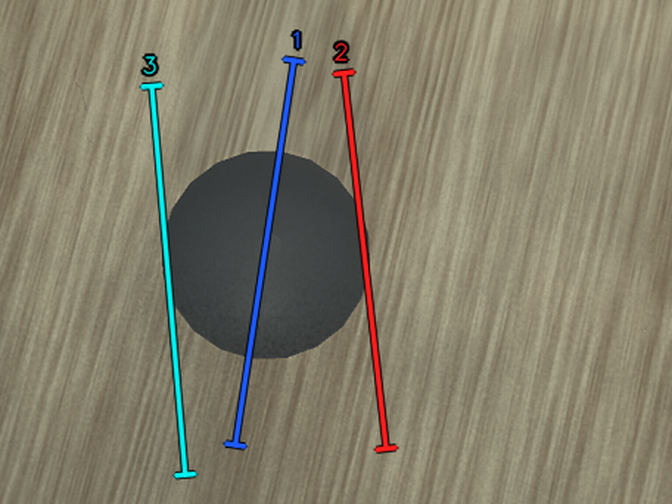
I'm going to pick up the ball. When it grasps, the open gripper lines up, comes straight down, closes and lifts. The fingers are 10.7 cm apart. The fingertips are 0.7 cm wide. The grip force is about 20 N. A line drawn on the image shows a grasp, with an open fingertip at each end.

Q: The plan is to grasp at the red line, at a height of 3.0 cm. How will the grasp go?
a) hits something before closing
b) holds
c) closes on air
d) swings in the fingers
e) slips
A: e
